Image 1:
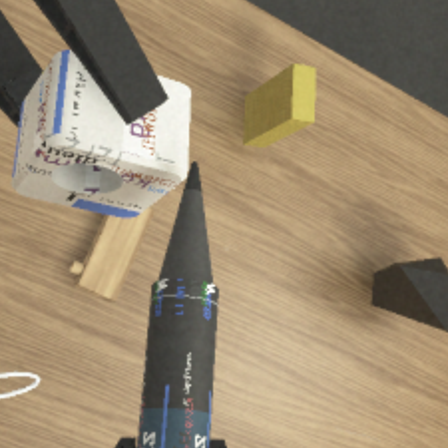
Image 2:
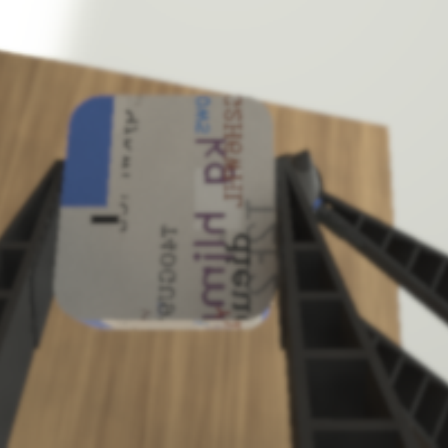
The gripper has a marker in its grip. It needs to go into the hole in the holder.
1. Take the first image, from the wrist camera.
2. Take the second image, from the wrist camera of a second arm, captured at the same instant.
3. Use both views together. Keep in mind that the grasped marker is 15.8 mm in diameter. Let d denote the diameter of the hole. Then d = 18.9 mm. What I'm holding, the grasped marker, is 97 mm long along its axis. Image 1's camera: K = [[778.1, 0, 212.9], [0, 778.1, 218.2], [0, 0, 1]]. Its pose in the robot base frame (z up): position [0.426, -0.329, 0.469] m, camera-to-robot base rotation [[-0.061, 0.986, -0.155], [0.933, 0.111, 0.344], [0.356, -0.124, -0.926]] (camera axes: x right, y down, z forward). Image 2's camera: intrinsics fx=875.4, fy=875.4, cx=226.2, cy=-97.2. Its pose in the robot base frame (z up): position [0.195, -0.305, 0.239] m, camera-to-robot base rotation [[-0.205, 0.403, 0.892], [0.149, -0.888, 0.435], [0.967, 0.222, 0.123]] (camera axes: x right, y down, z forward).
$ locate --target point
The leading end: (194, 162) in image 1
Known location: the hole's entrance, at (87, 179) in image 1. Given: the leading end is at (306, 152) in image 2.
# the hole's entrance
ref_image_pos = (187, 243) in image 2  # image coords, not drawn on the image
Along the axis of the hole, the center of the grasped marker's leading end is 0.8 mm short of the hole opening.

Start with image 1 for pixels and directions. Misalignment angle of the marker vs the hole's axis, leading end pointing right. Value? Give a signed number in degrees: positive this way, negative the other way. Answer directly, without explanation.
1.9

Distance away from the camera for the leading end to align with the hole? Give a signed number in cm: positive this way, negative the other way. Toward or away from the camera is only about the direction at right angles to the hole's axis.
1.60

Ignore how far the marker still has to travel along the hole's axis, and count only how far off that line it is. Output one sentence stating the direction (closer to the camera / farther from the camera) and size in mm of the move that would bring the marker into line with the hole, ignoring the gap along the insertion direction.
Move it 16.0 mm farther from the camera.

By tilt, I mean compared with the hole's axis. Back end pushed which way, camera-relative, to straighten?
Toward the camera.

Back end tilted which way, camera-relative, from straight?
Away from the camera.

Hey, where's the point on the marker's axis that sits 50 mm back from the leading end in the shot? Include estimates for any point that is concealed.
(179, 364)

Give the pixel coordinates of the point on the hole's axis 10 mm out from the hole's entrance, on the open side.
(84, 214)

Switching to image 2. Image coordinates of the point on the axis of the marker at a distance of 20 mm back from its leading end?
(296, 174)

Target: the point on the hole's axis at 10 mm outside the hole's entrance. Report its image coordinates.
(189, 250)

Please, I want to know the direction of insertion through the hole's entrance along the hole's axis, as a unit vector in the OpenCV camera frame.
[-0.01, -0.49, -0.87]

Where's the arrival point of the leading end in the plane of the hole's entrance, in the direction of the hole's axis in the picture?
(306, 151)

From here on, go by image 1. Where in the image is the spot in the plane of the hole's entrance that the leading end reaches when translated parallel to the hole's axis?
(195, 160)
